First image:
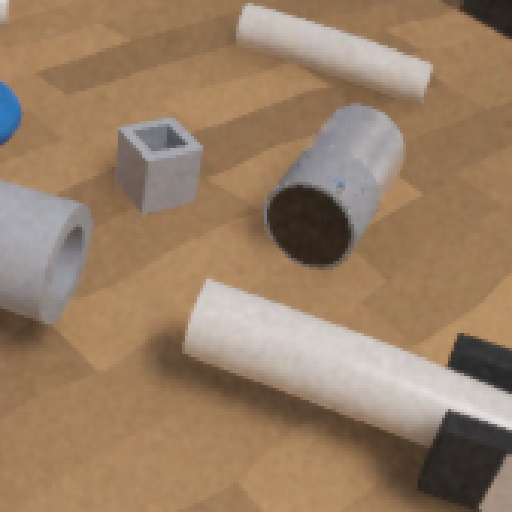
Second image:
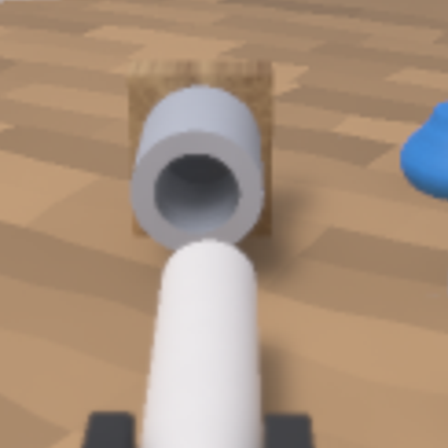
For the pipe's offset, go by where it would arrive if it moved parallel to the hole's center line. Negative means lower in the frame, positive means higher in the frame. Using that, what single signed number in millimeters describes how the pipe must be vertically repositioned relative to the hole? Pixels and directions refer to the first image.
+2 mm
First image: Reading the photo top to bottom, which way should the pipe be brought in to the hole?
Toward the top
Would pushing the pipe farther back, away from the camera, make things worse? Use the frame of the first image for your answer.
Yes
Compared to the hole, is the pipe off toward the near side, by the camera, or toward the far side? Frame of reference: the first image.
Toward the far side, 6 mm.
